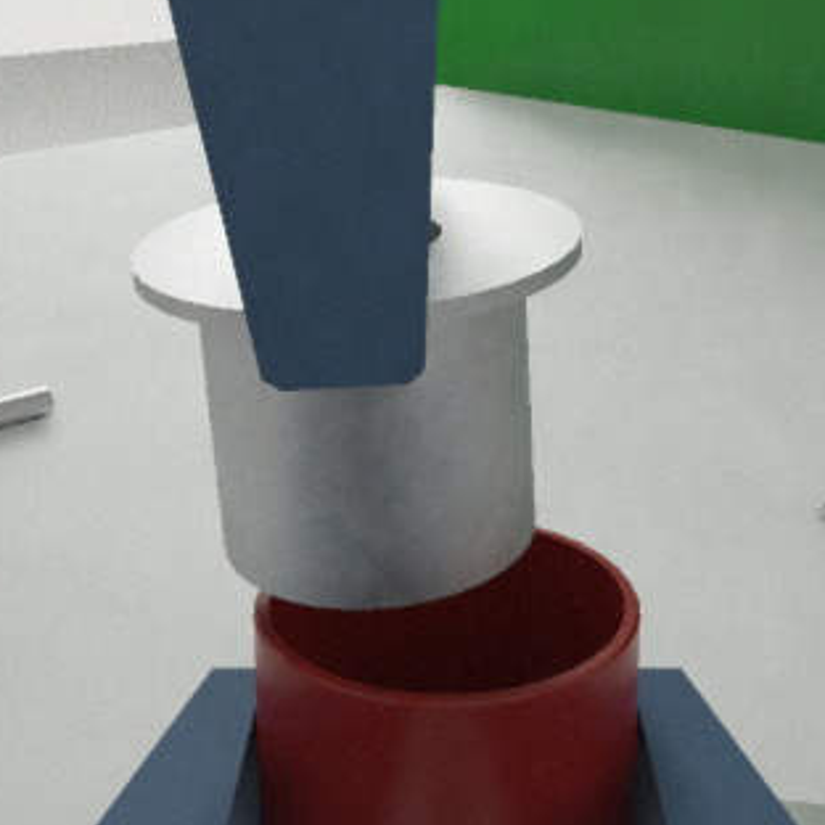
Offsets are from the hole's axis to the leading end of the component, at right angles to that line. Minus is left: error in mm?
-7 mm
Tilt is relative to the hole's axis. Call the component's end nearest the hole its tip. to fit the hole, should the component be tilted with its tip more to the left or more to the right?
left
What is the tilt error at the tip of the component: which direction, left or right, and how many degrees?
Right, 3°
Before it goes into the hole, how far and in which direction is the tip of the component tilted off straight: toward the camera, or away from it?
3° away from the camera
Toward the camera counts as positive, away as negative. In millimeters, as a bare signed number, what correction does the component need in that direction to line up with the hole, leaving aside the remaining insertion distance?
4
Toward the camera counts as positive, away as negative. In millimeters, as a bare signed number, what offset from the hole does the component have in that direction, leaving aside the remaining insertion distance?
-4
